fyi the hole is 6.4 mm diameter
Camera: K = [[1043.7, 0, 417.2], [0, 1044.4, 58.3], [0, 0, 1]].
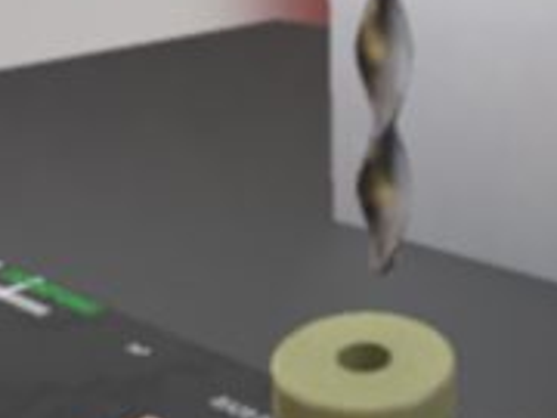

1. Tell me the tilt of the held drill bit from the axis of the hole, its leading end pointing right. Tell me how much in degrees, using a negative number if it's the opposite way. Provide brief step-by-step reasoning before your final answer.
Leading end at (384, 262)
20 mm back along its center line: (383, 84)
If it were straight, that would be at (383, 84)
The difference has a component of 0.0 px left
At about 9.77 px/mm, that's 0.0 / 9.77 = 0.0 mm
Its rear end leans asin(0.0 / 20) = 0° that way
Final answer: 0

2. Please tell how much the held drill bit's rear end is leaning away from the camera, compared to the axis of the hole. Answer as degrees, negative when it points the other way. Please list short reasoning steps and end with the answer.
Leading end at (384, 262)
20 mm back along its center line: (383, 84)
If it were straight, that would be at (383, 84)
The difference has a component of 0.0 px toward the camera
At about 2.87 px/mm, that's 0.0 / 2.87 = 0.0 mm
Its rear end leans asin(0.0 / 20) = 0° that way
Final answer: 0

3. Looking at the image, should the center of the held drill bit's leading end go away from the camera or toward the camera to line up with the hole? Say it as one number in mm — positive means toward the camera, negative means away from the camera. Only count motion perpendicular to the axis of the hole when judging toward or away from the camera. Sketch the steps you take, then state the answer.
Leading end at (384, 262), hole at (364, 357)
Gap along the axis ≈ 11.6 mm
Pushed straight in, it lands at (384, 358)
Its miss has a component of 1.1 px toward the camera
Scale that way ≈ 4.93 px/mm
Offset = 1.1 / 4.93 = 0.2 mm
Final answer: -0.2
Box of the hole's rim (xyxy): [335, 342, 392, 373]
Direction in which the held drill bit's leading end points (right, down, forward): [-0.01, 0.96, 0.27]
